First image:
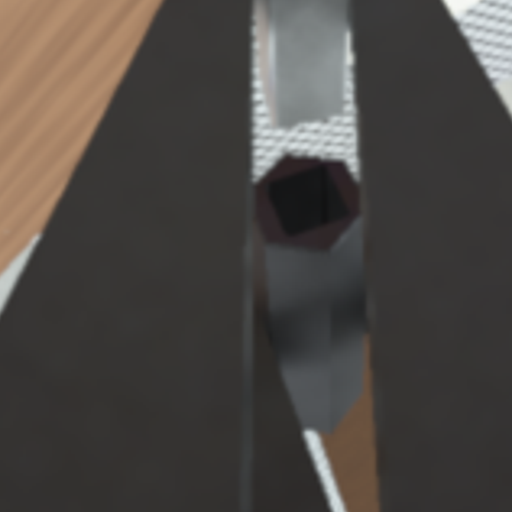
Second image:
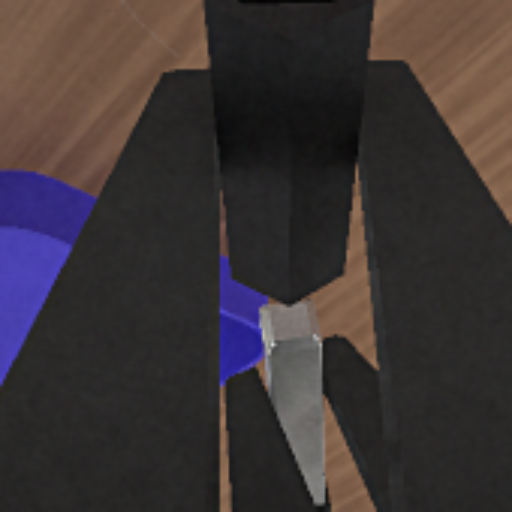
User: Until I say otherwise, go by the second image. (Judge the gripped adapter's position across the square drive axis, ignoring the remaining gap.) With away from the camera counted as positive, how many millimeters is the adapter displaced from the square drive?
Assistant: -1.4 mm
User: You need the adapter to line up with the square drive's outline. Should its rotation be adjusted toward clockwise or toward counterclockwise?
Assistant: It should be adjusted toward counterclockwise.
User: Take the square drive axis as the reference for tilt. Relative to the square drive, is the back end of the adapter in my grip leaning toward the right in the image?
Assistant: Yes
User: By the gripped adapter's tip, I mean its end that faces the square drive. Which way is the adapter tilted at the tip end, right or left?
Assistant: Left
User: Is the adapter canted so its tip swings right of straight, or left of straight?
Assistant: Left
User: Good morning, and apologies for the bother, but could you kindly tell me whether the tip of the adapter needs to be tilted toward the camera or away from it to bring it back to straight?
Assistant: Toward
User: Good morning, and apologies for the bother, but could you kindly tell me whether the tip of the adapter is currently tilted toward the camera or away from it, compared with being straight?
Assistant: Away
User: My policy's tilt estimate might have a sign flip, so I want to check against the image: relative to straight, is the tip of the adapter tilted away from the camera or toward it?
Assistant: The tip is tilted away from the camera.
